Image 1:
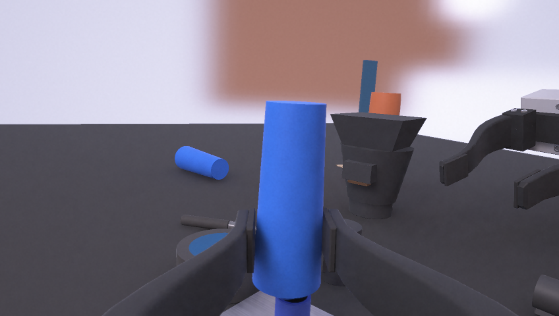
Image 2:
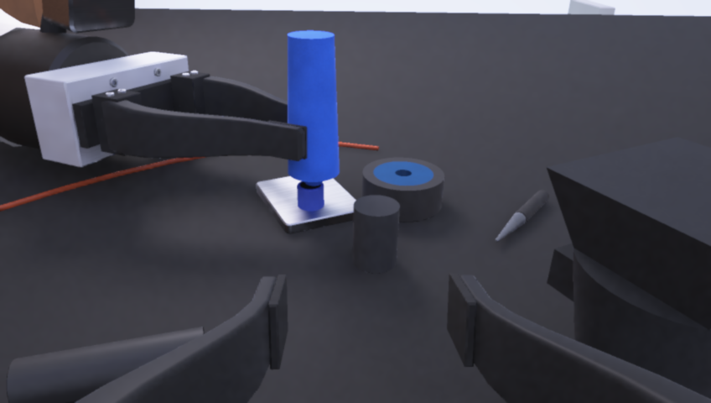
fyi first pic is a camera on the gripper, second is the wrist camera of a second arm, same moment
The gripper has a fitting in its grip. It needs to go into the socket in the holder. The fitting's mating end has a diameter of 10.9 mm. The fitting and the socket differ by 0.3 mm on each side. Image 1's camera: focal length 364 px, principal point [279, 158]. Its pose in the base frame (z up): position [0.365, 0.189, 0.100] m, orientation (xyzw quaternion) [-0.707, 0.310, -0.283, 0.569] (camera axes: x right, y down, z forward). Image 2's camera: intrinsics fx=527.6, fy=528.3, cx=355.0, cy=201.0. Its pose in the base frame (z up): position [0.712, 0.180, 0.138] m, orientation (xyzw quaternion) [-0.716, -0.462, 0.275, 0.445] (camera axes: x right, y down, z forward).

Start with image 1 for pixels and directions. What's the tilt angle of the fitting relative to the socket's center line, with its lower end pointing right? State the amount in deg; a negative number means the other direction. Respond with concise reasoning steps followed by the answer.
Lower end at [285, 293]
50 mm back along its center line: [292, 173]
If it were straight, that would be at [292, 173]
The difference has a component of 0.0 px left
At about 2.65 px/mm, that's 0.0 / 2.65 = 0.0 mm
Its upper end leans asin(0.0 / 50) = 0° that way
So: 0

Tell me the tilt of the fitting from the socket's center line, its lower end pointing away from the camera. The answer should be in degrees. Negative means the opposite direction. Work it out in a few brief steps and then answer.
If it were straight, the fitting would be seen about 59° from end-on
It's seen about 59° from end-on
Its upper end leans 59 - 59 = 0°
So: 0
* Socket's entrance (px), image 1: [293, 294]
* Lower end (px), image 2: [313, 182]
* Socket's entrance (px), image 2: [310, 184]
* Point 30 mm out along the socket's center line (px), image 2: [309, 130]
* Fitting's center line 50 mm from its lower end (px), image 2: [312, 90]
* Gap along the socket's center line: 0.1 mm
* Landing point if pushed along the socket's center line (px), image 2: [313, 182]
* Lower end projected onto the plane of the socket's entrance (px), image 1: [285, 293]
